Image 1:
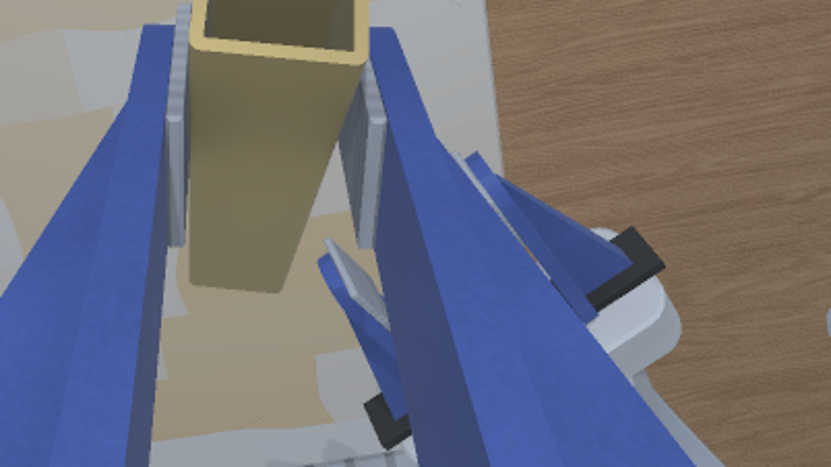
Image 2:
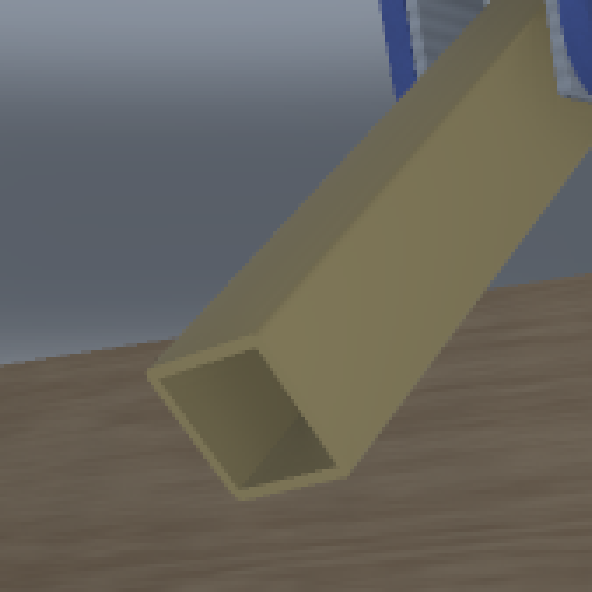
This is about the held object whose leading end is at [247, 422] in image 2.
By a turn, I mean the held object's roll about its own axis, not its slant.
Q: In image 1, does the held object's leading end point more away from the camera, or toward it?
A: away
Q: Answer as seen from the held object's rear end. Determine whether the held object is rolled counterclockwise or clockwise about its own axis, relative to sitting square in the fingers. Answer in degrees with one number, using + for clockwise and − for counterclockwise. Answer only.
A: 5
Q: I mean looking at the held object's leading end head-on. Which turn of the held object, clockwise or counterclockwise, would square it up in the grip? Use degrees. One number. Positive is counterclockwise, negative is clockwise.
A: -5
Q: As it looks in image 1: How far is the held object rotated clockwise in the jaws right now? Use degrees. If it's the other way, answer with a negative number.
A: 5
